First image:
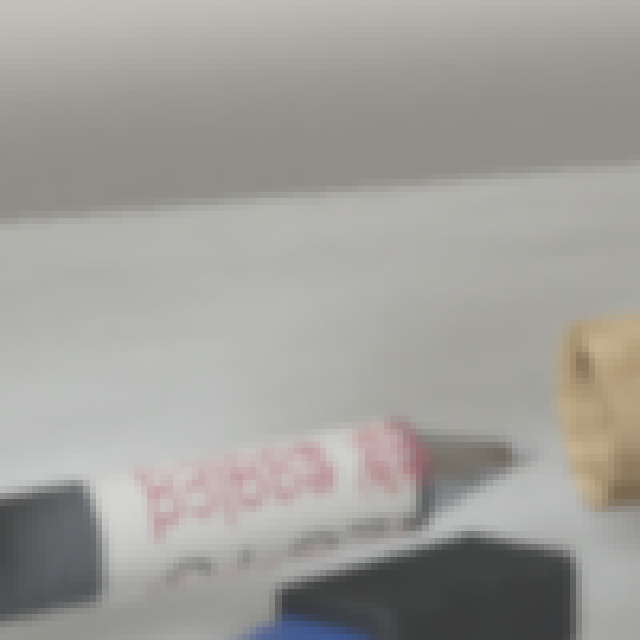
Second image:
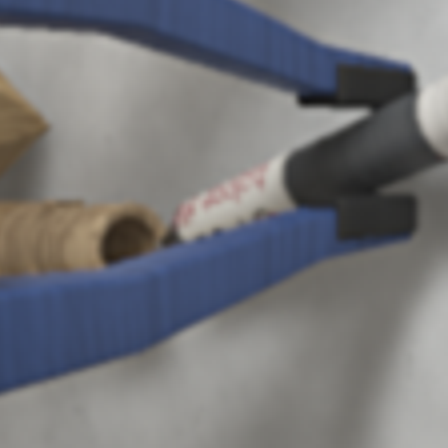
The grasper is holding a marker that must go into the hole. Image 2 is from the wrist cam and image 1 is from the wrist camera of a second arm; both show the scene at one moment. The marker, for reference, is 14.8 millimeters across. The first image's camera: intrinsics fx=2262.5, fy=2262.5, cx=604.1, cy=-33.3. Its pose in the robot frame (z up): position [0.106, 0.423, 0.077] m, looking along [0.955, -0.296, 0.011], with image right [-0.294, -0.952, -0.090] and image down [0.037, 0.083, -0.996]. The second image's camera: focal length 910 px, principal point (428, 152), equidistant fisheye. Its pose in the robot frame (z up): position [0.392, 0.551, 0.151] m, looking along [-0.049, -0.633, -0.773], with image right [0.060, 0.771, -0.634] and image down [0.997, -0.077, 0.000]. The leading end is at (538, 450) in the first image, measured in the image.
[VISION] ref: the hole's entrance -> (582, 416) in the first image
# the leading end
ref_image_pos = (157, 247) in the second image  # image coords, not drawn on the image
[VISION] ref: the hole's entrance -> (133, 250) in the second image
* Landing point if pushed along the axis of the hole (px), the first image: (585, 443)
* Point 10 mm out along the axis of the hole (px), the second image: (153, 250)
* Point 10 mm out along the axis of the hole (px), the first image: (511, 427)
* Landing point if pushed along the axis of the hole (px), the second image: (144, 247)
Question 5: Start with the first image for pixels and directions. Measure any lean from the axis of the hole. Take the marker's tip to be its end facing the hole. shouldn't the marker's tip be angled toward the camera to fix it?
yes
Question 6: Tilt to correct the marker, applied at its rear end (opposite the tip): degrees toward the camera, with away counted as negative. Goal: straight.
-13.1°
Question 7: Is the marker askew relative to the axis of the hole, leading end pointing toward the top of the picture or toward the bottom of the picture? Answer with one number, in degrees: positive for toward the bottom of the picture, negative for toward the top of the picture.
-2.3
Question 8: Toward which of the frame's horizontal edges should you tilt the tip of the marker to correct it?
Toward the bottom edge
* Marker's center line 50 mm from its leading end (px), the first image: (184, 521)
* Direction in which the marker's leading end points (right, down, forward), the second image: [-0.73, 0.31, 0.61]
